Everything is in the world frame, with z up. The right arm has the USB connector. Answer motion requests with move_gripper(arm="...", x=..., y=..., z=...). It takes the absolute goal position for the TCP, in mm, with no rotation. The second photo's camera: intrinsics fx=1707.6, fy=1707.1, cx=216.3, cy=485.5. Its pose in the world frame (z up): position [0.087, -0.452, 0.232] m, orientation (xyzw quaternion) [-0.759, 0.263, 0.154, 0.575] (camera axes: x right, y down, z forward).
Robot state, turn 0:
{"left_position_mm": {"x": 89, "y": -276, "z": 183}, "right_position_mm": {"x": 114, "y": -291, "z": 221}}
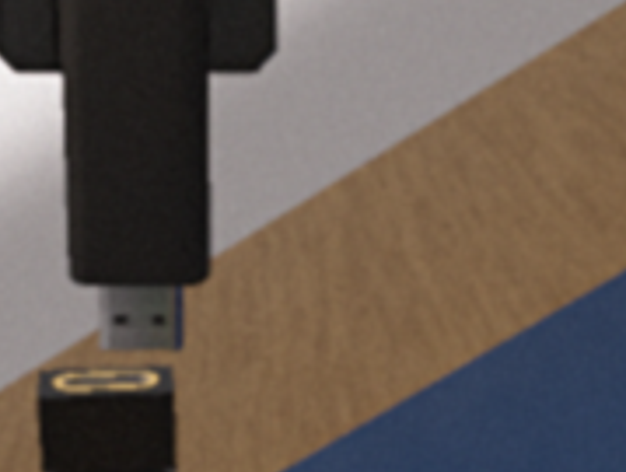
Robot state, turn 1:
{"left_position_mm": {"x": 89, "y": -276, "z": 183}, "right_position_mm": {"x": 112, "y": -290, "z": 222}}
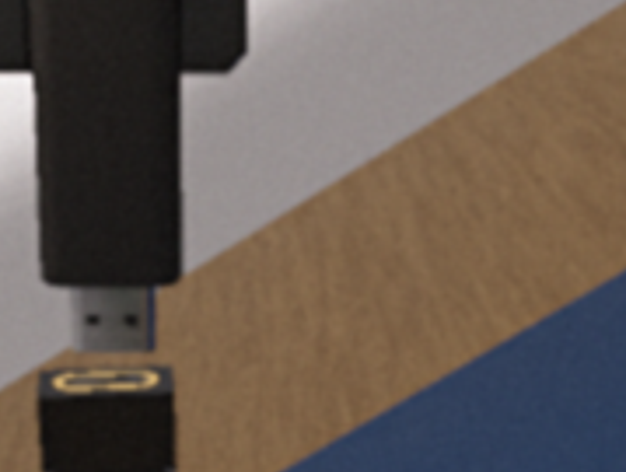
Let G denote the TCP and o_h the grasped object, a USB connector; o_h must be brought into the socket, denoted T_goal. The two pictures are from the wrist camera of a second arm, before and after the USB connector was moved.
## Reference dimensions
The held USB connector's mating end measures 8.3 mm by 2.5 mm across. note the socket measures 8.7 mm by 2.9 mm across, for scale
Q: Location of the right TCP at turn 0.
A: {"x": 114, "y": -291, "z": 221}
